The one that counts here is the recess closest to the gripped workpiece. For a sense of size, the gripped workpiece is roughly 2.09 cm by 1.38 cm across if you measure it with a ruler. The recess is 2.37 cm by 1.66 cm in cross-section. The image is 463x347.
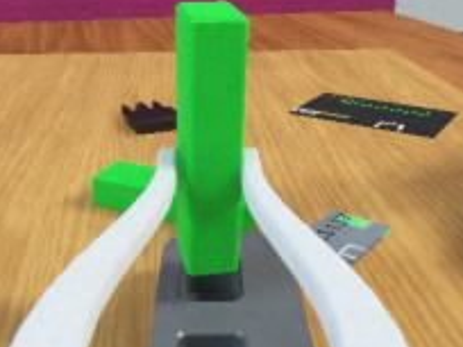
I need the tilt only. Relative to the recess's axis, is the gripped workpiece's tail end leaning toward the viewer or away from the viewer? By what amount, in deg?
Toward, 3°

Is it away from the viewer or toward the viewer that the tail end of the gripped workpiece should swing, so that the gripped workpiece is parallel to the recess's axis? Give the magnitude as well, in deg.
Away, 3°

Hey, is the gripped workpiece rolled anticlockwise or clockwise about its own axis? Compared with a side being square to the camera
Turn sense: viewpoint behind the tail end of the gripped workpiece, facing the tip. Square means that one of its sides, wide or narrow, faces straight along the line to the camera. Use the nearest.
Anticlockwise

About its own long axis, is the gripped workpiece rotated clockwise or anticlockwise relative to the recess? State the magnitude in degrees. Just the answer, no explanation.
Anticlockwise, 11°

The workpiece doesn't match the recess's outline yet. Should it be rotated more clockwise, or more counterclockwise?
It should be rotated more clockwise.

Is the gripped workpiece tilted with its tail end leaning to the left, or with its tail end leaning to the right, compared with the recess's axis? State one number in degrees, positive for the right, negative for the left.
+1
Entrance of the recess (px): (210, 276)
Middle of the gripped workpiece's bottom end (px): (206, 255)
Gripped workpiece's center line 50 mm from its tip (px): (209, 80)
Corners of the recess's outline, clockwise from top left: (183, 256), (237, 256), (241, 299), (179, 299)

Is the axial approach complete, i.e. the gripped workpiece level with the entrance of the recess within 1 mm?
No
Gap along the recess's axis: 8.8 mm
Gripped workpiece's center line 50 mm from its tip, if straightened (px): (205, 77)
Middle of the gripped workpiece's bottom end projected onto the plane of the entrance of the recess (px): (206, 282)
